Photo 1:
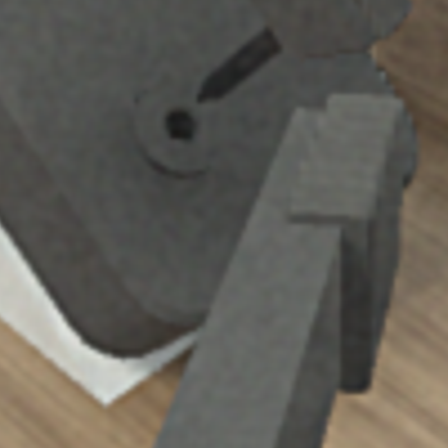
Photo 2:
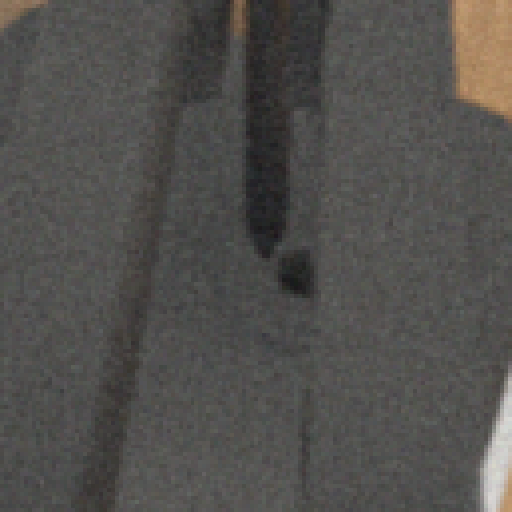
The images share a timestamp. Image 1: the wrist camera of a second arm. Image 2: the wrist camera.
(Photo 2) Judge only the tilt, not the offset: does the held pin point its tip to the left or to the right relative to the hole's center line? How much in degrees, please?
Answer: right, 1°
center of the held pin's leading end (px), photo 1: [198, 100]
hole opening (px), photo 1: [182, 124]
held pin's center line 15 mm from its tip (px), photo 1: [240, 66]
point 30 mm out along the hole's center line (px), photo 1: [267, 57]
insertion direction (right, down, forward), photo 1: [-0.55, 0.26, 0.80]
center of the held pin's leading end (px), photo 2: [265, 260]
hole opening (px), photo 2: [303, 268]
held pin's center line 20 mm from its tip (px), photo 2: [267, 129]
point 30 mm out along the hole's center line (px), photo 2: [321, 67]
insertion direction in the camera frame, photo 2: [-0.03, 0.69, 0.72]
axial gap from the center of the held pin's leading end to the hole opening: 2.4 mm
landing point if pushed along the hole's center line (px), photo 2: [264, 273]
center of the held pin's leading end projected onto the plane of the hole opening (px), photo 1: [192, 105]
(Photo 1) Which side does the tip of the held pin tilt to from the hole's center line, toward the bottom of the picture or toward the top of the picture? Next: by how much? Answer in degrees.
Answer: down, 1°
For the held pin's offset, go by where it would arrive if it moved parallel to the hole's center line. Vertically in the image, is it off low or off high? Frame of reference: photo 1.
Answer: High
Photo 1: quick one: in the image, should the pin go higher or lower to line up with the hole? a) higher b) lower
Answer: b
